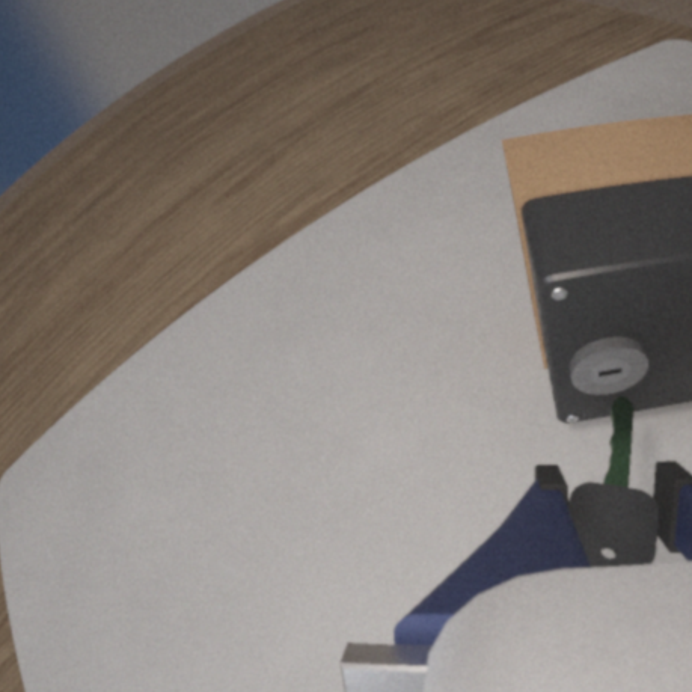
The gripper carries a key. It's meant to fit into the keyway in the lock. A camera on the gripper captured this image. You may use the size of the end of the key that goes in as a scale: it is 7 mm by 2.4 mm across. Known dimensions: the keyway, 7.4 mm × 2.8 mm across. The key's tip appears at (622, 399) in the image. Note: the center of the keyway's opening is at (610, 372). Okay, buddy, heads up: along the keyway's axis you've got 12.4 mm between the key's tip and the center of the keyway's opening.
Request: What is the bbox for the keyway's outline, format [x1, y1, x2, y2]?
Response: [598, 367, 621, 376]
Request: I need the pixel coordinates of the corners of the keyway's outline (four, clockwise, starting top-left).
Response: (598, 371), (621, 367), (621, 372), (598, 376)
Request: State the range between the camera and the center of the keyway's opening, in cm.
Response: 17.8 cm
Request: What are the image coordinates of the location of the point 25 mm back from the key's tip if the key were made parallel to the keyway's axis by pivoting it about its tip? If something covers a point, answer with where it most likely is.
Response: (641, 474)
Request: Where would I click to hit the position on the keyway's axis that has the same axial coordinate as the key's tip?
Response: (618, 405)
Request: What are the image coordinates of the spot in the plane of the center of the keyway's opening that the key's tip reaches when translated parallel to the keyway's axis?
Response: (613, 365)
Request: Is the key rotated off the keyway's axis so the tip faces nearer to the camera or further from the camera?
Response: further
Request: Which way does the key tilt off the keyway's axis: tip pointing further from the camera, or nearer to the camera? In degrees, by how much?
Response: 11 deg further
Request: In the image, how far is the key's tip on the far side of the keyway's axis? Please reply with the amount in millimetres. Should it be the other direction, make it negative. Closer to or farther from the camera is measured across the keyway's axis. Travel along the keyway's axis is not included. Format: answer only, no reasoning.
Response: -3.2
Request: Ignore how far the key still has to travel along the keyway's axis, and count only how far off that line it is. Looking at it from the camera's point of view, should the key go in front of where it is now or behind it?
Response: behind
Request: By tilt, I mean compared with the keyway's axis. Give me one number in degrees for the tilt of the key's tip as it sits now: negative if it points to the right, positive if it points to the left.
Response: -14°
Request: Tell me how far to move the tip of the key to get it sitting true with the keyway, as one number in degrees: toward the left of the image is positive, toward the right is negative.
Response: 14°
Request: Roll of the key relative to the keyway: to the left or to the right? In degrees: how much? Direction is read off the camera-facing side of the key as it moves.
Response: Unclear from this view: somewhere between 11 deg left and 18 deg right. I'd look again from closer, or from another side.
